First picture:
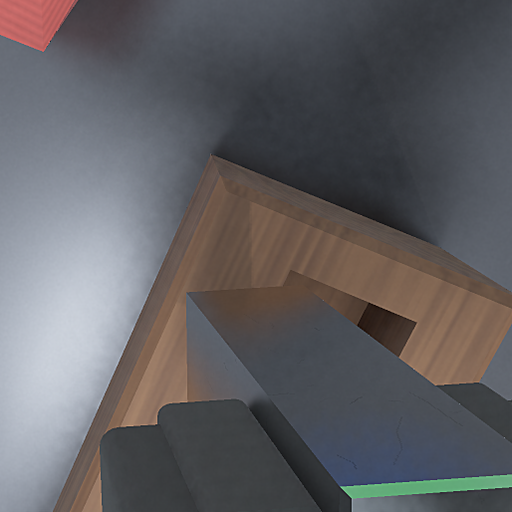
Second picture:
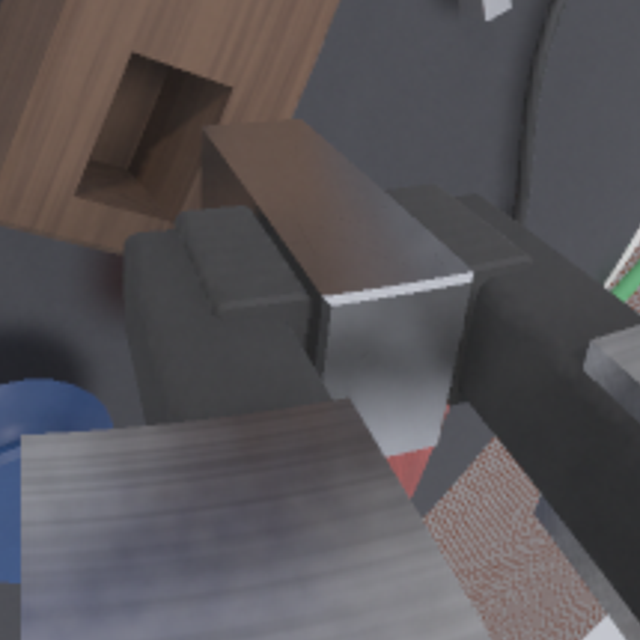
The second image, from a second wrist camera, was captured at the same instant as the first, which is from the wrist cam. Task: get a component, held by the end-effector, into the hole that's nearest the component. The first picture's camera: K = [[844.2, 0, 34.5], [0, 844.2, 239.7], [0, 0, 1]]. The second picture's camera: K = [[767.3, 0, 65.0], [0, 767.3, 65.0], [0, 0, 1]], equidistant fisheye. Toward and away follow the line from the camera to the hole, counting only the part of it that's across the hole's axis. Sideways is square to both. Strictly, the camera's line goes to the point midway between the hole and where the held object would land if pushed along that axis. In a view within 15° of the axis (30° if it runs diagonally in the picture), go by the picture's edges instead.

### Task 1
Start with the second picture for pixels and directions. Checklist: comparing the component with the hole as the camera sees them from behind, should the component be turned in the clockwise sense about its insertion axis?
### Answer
Yes

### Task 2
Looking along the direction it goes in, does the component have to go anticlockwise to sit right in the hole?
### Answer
No

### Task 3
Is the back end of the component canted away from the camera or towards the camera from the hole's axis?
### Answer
Towards

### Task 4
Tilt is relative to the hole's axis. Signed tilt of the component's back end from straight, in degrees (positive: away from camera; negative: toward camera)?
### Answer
-11°

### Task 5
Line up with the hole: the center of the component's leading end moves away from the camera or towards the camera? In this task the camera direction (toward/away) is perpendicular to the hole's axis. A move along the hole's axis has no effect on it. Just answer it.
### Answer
Towards

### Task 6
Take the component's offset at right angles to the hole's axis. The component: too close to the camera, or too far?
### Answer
Too far

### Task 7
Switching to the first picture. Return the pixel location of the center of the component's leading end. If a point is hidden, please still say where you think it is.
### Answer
(243, 362)

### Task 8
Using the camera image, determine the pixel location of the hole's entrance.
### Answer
(315, 370)

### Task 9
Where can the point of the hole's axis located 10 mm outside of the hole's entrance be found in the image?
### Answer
(326, 394)

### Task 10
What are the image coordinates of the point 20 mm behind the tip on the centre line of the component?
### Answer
(292, 424)

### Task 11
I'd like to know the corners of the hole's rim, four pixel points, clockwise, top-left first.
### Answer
(290, 269), (417, 322), (340, 468), (219, 416)

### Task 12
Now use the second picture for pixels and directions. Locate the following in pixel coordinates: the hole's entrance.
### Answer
(155, 141)

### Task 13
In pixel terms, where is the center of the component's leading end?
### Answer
(249, 186)

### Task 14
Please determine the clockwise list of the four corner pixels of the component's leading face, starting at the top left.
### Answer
(204, 128), (295, 121), (289, 239), (203, 249)

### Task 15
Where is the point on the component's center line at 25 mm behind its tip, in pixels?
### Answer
(300, 256)

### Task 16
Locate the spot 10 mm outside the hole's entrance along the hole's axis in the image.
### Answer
(178, 163)

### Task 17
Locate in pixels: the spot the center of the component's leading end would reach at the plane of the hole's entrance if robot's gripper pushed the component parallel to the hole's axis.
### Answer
(217, 160)

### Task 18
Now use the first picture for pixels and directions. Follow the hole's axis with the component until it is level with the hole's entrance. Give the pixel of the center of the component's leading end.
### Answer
(237, 337)
